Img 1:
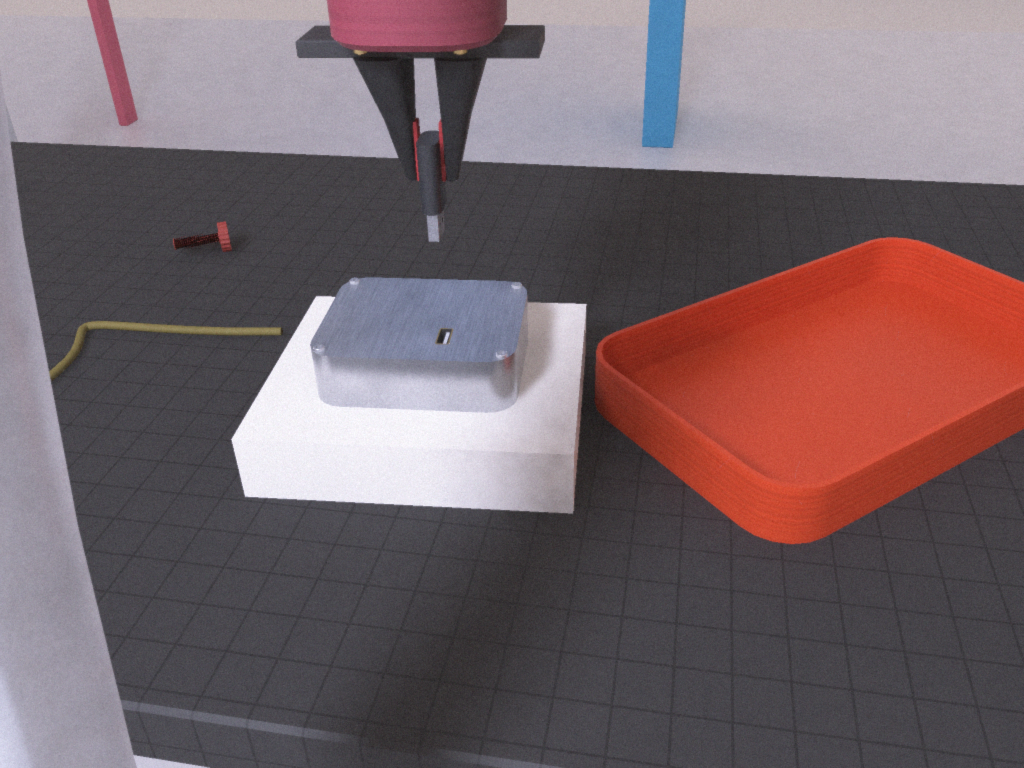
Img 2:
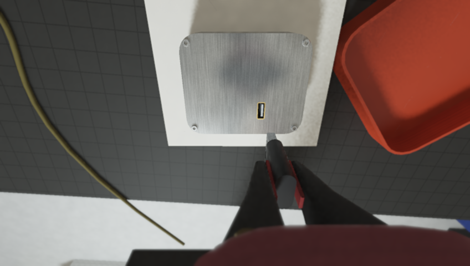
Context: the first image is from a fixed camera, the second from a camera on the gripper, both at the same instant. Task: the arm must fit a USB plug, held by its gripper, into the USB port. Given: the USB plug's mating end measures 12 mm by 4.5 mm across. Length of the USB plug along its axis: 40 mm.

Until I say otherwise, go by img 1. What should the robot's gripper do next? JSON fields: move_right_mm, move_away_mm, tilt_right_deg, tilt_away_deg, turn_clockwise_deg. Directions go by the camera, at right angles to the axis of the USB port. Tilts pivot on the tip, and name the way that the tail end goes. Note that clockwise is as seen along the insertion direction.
{"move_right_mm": 0.0, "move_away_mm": 0.0, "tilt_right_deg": 0, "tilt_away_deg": 0, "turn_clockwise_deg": 0}
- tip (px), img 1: (436, 235)
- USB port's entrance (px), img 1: (444, 336)
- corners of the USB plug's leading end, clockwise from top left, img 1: (433, 229), (444, 229), (439, 242), (428, 241)
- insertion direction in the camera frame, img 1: [0.03, 0.83, 0.55]
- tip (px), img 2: (270, 142)
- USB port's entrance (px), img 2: (261, 110)
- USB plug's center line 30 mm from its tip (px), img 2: (279, 176)
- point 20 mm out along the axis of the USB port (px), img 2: (264, 122)
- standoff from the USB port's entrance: 47 mm
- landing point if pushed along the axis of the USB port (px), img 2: (261, 110)
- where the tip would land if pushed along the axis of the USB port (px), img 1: (444, 336)
